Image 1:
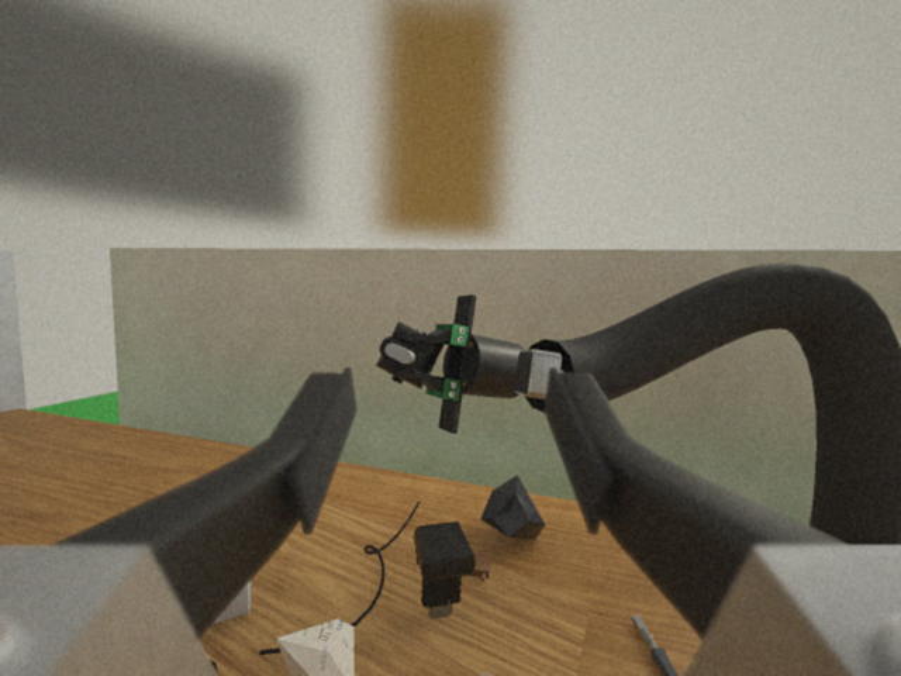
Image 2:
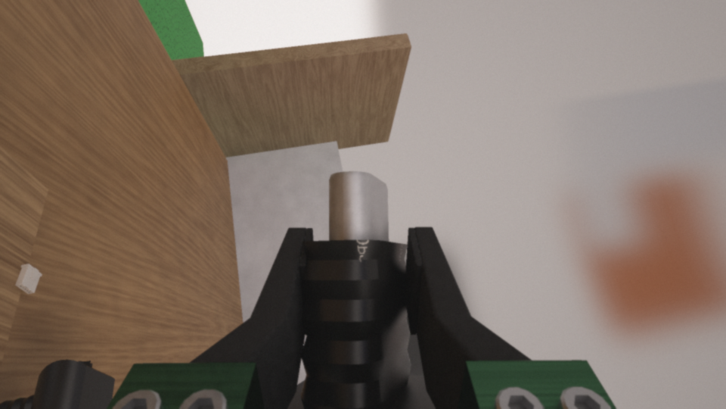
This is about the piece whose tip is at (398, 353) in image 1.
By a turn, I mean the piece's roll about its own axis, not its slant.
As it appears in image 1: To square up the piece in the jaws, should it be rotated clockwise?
No
